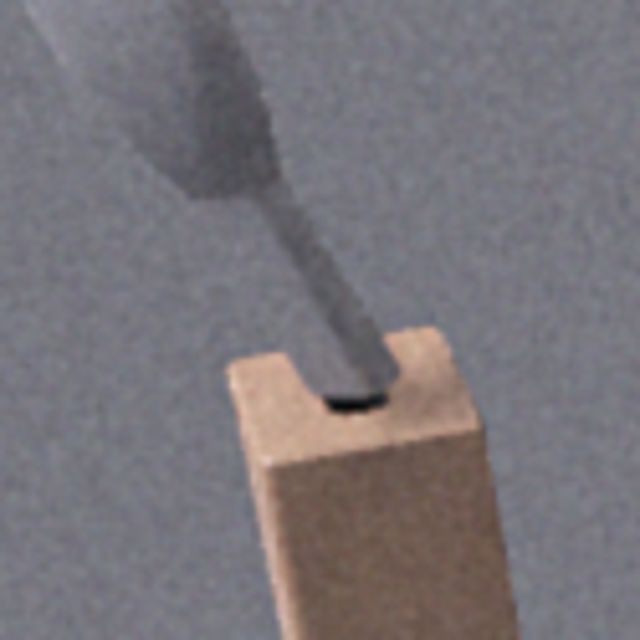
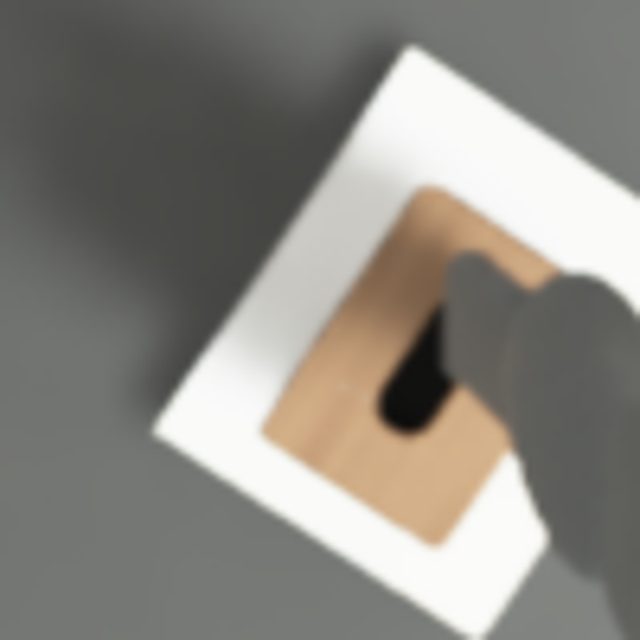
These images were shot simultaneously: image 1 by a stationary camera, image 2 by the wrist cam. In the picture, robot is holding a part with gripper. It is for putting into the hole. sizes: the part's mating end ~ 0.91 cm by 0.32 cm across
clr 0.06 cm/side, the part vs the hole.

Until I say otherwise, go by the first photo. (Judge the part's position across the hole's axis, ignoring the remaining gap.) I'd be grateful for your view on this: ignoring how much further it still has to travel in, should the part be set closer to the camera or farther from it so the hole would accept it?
farther
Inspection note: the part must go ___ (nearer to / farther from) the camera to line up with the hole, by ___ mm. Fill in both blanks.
Farther from, 4 mm
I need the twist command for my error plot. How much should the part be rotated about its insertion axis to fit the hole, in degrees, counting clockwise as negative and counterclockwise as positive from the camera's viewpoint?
-33°
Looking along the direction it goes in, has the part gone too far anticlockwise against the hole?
Yes
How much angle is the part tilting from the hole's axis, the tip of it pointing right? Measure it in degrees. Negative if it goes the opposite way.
20
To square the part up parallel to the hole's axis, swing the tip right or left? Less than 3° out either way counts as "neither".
Left
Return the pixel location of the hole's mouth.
[352, 389]
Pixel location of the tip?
[356, 382]
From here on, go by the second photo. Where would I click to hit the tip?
[467, 314]
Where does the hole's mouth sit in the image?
[432, 368]
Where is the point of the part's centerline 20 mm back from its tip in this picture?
[553, 391]
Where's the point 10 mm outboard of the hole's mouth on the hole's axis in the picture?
[427, 376]
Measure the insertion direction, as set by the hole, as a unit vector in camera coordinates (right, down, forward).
[-0.11, -0.10, 0.99]
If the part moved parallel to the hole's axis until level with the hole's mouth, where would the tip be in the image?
[468, 313]
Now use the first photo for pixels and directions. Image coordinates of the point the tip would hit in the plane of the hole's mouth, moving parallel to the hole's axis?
[361, 410]
